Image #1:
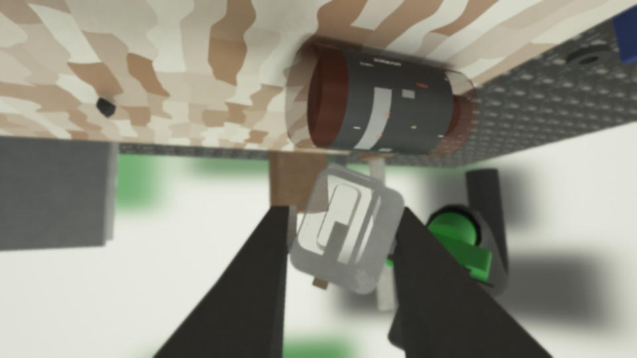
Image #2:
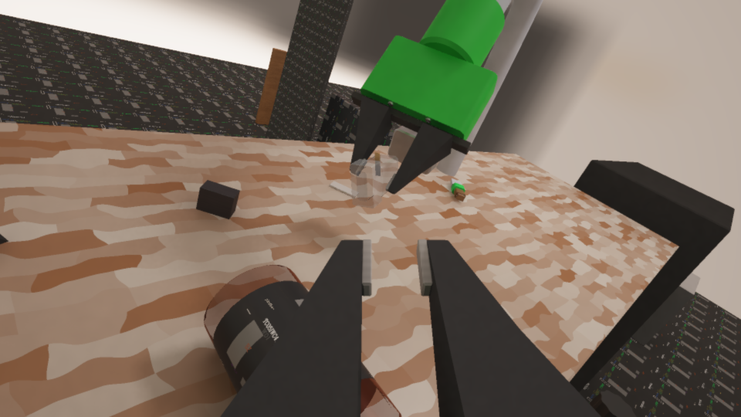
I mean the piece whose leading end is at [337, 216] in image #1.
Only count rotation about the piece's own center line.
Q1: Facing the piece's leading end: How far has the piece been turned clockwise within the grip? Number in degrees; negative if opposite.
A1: -20
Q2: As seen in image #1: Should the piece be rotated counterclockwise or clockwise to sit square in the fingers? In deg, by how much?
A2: Counterclockwise, 20°
